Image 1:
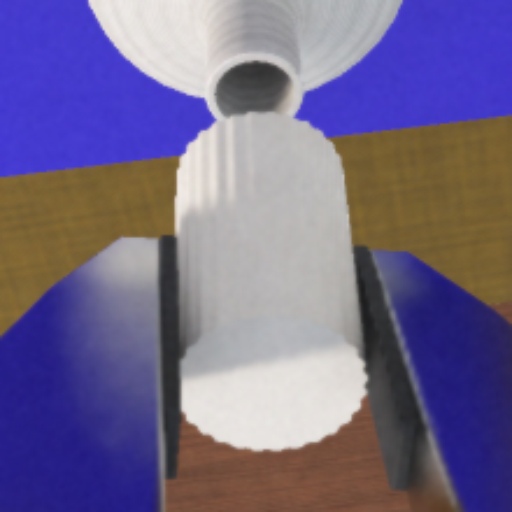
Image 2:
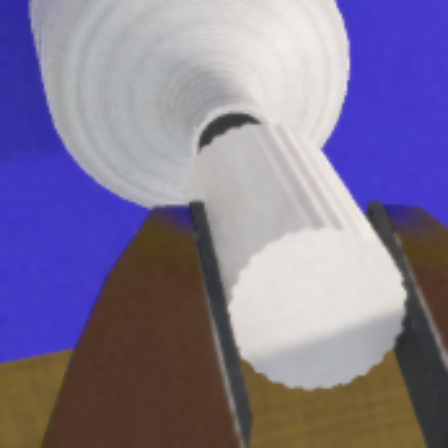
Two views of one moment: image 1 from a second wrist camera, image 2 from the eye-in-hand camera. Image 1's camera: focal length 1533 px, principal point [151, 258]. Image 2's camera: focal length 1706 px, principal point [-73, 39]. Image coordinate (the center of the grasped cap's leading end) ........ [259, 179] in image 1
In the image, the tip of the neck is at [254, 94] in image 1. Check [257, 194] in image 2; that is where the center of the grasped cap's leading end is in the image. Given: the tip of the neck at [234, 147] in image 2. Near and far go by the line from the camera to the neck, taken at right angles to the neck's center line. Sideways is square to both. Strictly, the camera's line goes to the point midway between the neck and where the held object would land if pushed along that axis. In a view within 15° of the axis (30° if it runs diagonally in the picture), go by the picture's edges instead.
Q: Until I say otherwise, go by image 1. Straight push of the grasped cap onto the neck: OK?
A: Yes. It's lined up and straight, so push it straight on.
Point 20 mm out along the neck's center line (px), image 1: [261, 207]
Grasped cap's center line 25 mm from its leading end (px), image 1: [268, 347]
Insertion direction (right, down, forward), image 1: [0.02, -0.65, 0.76]
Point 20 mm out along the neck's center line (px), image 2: [265, 209]
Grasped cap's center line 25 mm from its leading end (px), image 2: [306, 288]
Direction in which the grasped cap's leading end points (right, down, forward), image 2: [-0.01, -0.29, 0.96]
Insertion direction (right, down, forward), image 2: [0.00, -0.29, 0.96]
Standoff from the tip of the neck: 0.0154 m
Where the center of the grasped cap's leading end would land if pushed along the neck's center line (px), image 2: [234, 147]
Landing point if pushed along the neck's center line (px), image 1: [254, 94]
